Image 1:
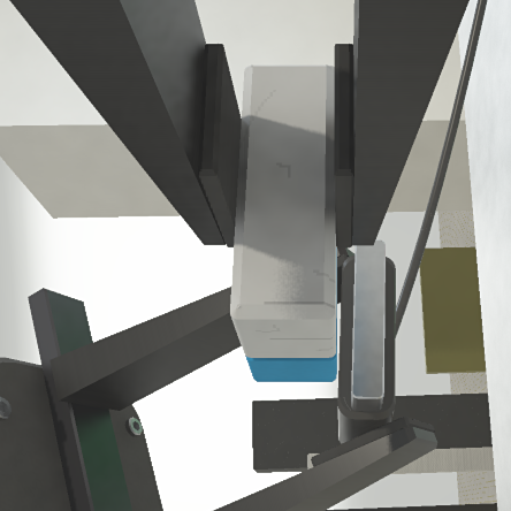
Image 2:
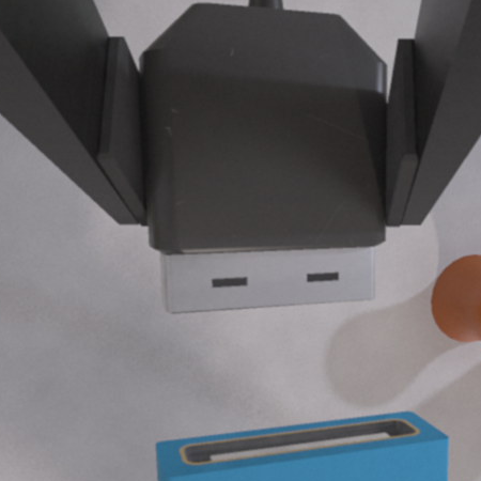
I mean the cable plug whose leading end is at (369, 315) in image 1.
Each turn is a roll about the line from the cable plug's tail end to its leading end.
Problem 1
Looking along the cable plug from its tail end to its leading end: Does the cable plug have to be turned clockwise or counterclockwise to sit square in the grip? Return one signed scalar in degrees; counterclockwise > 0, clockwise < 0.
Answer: -20
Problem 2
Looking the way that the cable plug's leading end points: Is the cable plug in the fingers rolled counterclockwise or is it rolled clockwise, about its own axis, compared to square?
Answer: counterclockwise
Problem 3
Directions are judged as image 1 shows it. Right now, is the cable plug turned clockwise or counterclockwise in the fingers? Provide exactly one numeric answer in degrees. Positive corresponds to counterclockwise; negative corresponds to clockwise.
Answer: -20
